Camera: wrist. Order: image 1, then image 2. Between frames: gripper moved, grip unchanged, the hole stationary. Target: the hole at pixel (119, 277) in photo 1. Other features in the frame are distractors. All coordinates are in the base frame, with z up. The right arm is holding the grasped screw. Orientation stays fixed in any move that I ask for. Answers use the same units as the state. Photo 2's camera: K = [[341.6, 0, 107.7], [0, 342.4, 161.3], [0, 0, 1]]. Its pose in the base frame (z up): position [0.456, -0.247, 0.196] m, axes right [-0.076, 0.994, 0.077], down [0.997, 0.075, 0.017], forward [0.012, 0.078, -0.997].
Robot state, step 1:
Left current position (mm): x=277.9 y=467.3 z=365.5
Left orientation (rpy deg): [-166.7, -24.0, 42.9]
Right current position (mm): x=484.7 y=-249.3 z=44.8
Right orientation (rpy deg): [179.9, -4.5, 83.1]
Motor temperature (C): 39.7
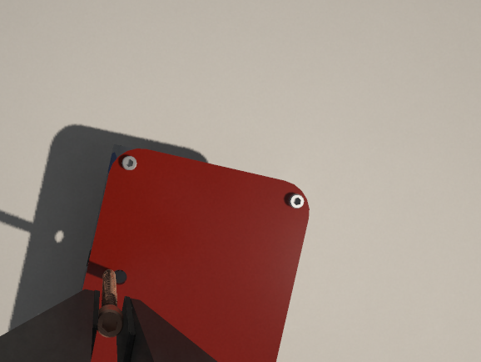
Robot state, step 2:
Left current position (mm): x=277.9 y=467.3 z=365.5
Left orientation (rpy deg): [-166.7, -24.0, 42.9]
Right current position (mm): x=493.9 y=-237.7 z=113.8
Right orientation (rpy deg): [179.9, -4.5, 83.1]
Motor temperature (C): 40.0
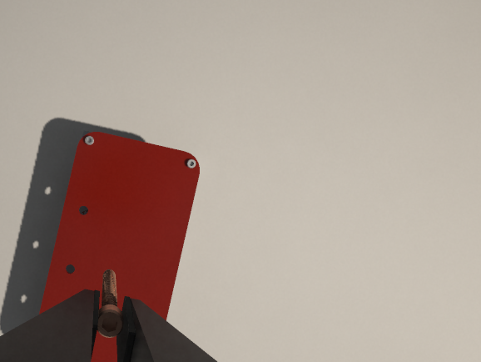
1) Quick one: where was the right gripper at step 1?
x=484.7 y=-249.3 z=44.8
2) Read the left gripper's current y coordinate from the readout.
467.3 mm
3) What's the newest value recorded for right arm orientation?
[179.9, -4.5, 83.1]
